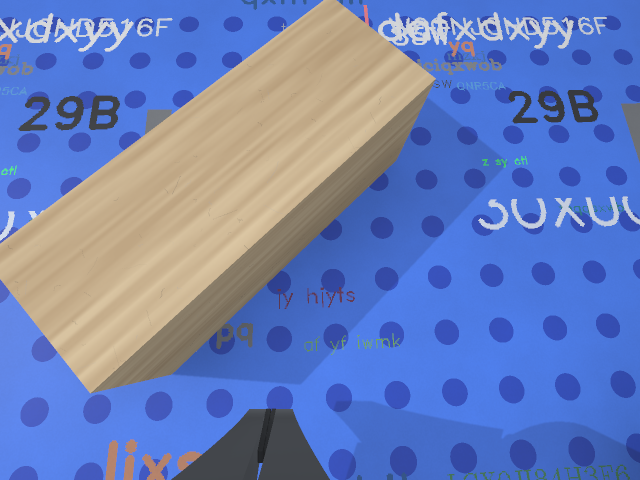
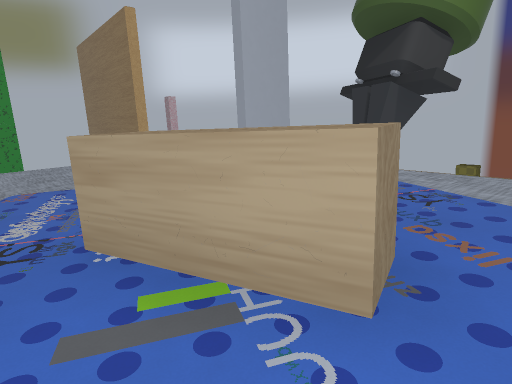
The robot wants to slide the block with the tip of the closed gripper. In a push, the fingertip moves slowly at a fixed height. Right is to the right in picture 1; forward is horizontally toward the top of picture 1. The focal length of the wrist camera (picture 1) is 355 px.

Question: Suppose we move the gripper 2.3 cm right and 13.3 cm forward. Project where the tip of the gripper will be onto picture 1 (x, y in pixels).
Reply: [331, 99]

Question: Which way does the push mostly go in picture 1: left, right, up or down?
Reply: up

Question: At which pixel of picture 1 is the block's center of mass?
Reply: [246, 195]

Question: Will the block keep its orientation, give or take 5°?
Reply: No.
